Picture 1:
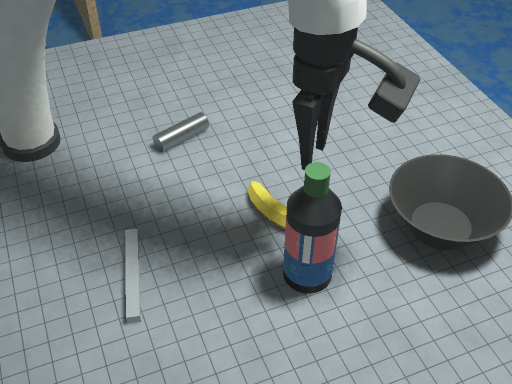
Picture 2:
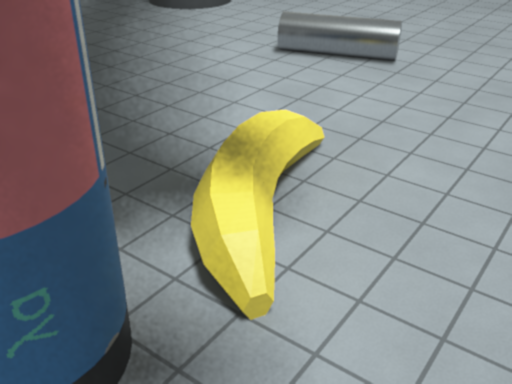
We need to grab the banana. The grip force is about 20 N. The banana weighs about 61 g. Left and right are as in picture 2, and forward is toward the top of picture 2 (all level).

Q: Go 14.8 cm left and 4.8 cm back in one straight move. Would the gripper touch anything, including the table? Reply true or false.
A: true
